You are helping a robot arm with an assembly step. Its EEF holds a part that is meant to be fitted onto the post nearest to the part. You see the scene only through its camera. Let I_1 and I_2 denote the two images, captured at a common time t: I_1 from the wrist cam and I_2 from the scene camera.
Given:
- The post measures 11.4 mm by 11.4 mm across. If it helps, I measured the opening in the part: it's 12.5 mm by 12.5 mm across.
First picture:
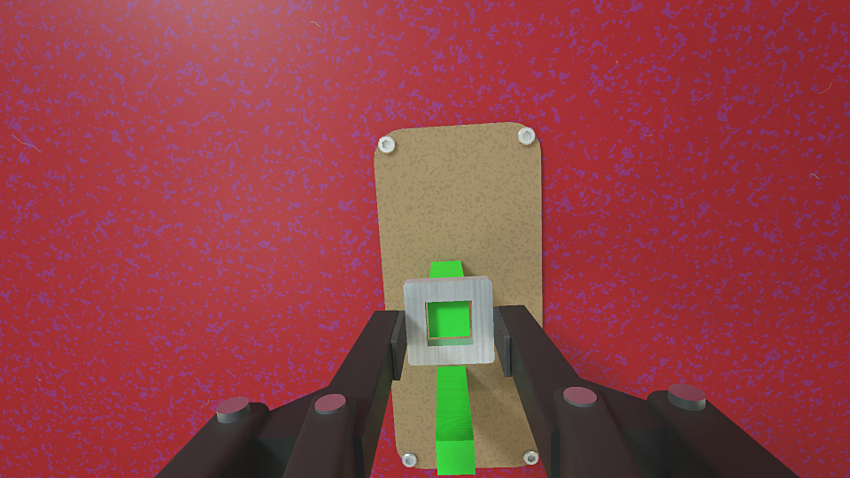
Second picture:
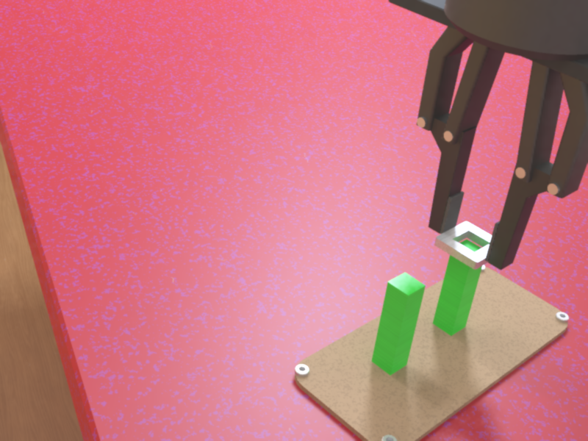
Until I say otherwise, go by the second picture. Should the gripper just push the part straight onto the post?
Yes. It's lined up and straight, so guide it straight on.

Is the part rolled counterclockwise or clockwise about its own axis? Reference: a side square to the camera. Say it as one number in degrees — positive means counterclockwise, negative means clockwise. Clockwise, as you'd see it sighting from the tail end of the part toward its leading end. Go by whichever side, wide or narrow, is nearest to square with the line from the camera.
-29
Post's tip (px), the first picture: (448, 317)
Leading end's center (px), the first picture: (449, 317)
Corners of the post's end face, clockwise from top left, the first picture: (427, 299), (468, 297), (469, 336), (429, 337)
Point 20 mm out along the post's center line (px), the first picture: (450, 349)
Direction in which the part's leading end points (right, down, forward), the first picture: [0.04, -0.17, 0.98]
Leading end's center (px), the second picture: (469, 248)
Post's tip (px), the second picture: (469, 248)
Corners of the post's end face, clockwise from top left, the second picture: (451, 247), (466, 239), (486, 250), (471, 259)
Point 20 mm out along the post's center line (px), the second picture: (479, 211)
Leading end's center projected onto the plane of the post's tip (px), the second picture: (469, 249)
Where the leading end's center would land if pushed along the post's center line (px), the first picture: (449, 317)

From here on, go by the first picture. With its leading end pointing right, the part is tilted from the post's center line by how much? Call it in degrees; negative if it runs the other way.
0
